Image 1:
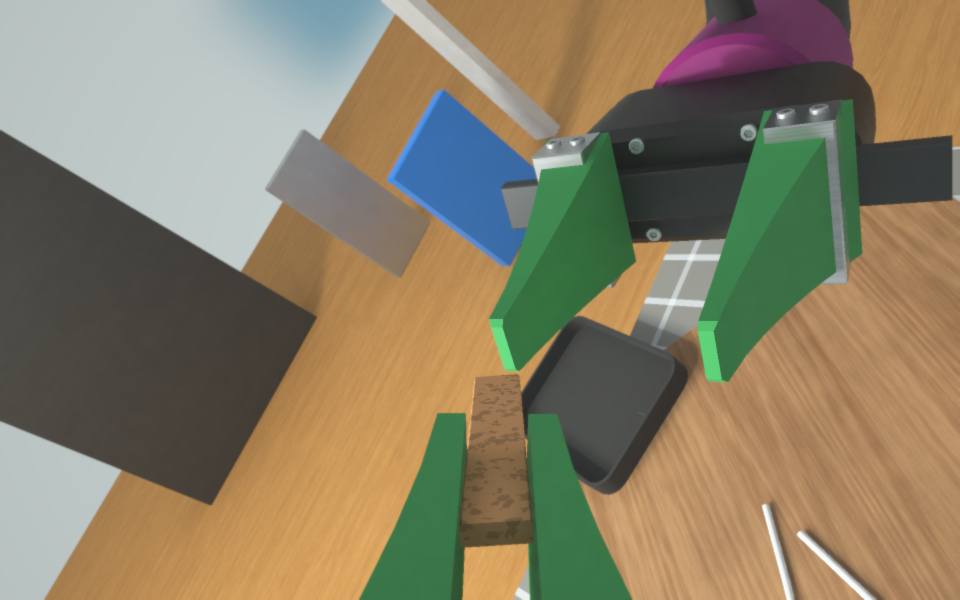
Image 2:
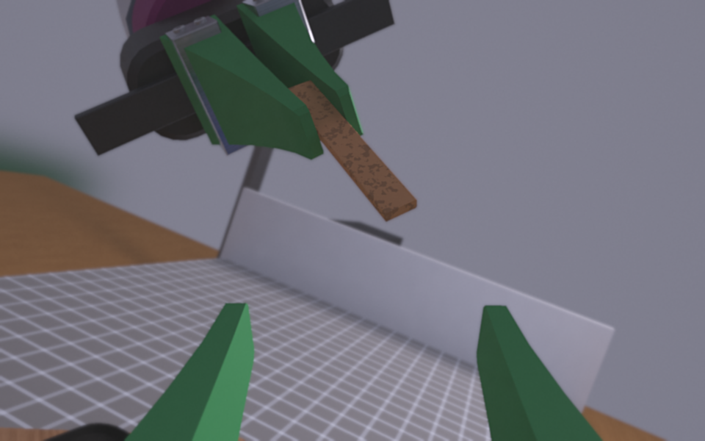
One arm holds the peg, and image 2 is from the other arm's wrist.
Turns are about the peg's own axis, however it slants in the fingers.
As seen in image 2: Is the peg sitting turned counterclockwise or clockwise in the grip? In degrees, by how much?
Clockwise, 4.9°

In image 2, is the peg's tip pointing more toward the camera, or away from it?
Toward

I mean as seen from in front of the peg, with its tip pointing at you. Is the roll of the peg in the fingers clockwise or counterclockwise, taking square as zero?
Clockwise
